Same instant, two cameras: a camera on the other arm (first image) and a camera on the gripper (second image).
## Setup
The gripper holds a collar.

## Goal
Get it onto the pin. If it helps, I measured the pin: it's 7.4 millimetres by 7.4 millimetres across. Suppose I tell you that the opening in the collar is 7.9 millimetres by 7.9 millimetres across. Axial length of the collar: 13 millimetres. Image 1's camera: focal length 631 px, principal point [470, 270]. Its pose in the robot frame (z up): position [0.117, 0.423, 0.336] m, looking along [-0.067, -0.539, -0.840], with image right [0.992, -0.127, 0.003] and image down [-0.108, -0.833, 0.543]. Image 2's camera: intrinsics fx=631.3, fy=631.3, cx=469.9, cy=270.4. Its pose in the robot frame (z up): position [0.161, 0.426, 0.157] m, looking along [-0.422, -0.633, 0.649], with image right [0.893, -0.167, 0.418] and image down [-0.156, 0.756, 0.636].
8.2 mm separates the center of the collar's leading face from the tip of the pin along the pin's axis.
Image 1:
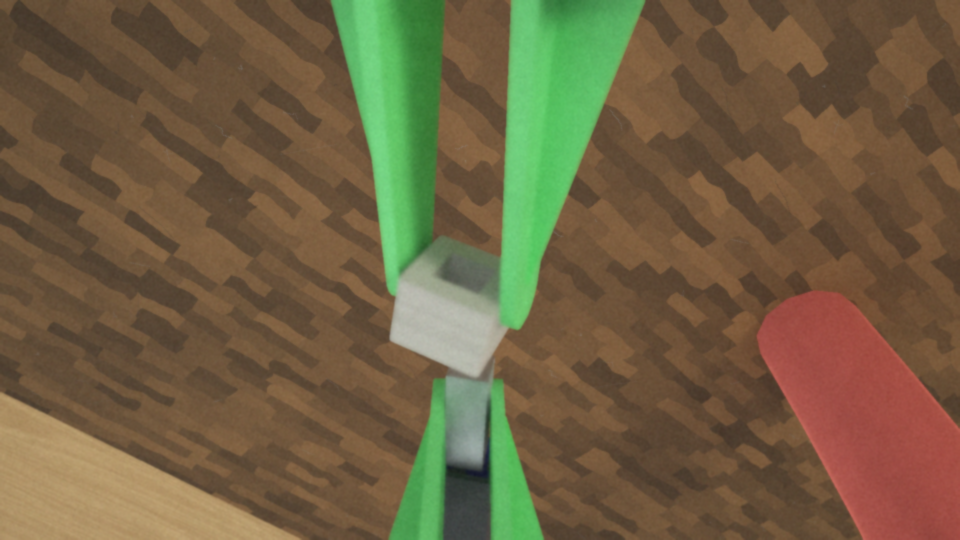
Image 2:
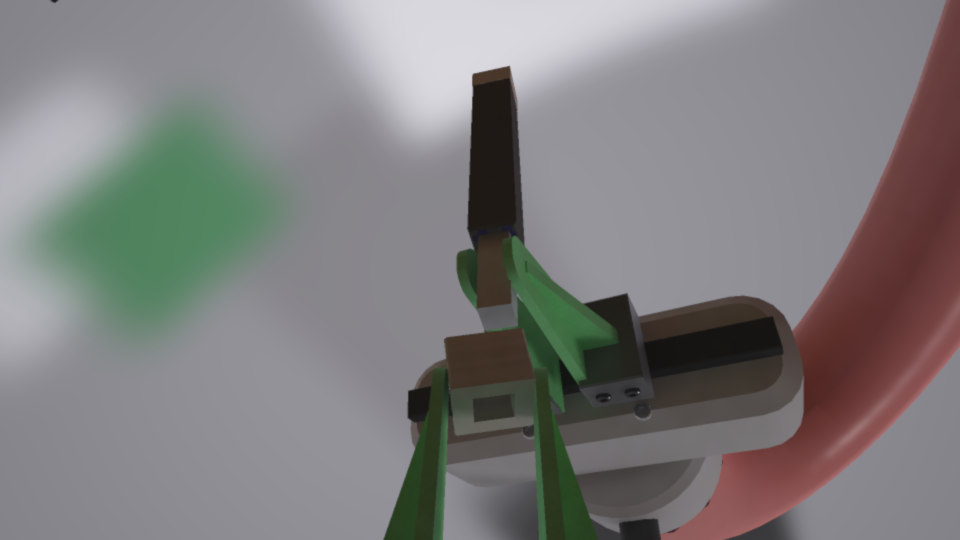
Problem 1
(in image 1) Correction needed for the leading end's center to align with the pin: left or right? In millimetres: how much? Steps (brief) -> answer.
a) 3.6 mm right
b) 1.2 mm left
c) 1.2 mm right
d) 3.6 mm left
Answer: Leading end at [451, 333], pin at [470, 365]
Gap along the axis ≈ 8.2 mm
Pushed straight on, it lands at [450, 370]
Its miss has a component of 20.2 px left
Scale that way ≈ 5.69 px/mm
Offset = 20.2 / 5.69 = 3.6 mm
=> a
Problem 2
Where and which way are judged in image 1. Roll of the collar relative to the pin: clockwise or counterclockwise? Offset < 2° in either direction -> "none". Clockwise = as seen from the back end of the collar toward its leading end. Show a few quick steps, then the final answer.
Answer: Across its leading end, its midline runs from [410, 315] to [494, 351]
Matched to the pin, that would run from [406, 320] to [496, 345]
So it's rolled about 12° clockwise
=> Clockwise
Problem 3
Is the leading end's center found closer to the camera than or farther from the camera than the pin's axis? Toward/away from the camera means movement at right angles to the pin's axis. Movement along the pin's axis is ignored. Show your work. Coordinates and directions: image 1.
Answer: Image 1: leading end at [451, 333], pin at [470, 365]
Image 2: leading end at [484, 356], pin at [497, 317]
Let g be the gap along the axis, d the offset away from image 1's camera, and s the offset to the right in image 1
s ≈ -3.6 mm
In image 1 it looks 5.2 mm out along the axis: 0.76 g + 0.65 d + 0.01 s = 5.2
In image 2 it looks 7.9 mm out along the axis: 0.76 g - 0.6 d - 0.24 s = 7.9
Solving: g = 8.1 mm, d = -1.4 mm
=> Closer
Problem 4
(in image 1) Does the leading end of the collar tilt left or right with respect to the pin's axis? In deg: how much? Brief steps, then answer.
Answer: Leading end at [451, 333]
10 mm back along its center line: [462, 285]
If it were straight, that would be at [453, 283]
The difference has a component of 9.3 px right
At about 6.28 px/mm, that's 9.3 / 6.28 = 1.5 mm
Its back end leans asin(1.5 / 10) = 9° that way, so its leading end points left
=> Left, 9°
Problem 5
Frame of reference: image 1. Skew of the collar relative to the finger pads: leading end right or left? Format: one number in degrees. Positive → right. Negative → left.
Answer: -9
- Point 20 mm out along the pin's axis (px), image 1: [475, 269]
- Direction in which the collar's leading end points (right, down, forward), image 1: [-0.19, 0.81, 0.56]
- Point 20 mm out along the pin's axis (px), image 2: [498, 398]
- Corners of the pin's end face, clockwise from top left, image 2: [476, 308], [511, 303], [518, 326], [484, 330]
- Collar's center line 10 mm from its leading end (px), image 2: [491, 397]
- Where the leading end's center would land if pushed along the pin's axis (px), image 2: [484, 325]
